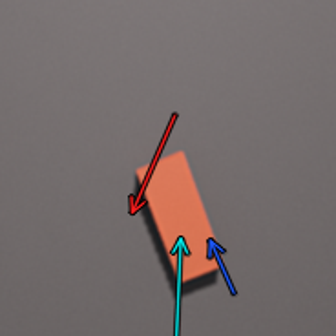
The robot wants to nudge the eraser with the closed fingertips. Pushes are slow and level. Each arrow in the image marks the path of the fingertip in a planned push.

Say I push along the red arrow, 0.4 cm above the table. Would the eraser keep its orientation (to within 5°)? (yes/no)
no
